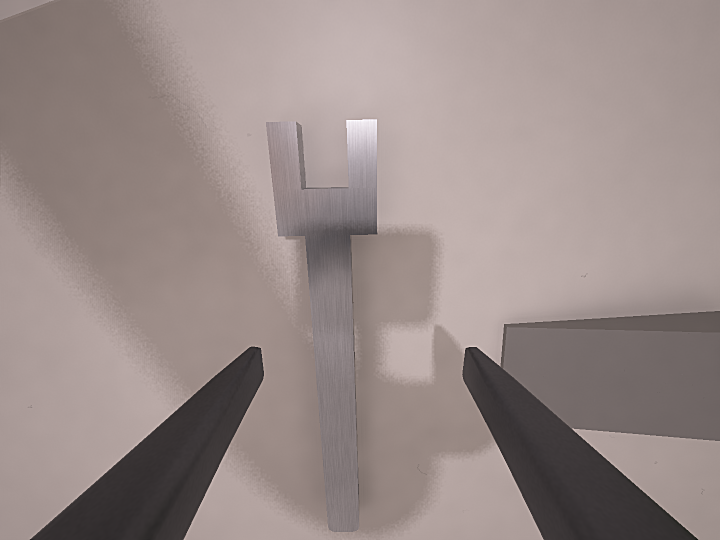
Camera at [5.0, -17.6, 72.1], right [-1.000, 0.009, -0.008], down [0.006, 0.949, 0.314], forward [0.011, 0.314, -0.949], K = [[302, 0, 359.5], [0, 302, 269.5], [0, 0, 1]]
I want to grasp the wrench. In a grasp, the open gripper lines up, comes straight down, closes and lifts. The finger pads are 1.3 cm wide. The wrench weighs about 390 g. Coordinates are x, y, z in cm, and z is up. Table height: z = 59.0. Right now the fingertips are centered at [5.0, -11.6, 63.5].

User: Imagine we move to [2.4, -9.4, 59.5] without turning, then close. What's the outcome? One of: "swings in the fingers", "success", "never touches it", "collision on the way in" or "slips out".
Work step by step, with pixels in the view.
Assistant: Open fingertips: [347, 349] and [486, 349]
Their height above the table: 0.5 cm
Way in: a finger hits the wrench at [345, 365].
Answer: collision on the way in
